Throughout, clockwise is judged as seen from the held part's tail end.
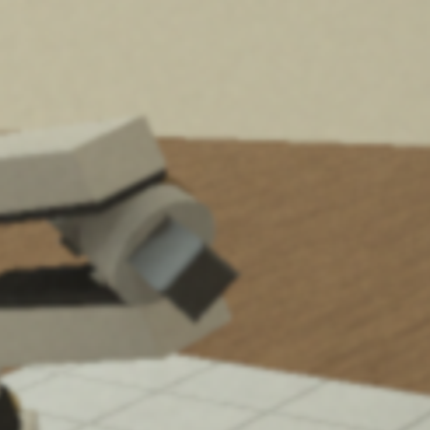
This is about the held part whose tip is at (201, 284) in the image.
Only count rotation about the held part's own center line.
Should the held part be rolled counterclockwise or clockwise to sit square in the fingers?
Counterclockwise
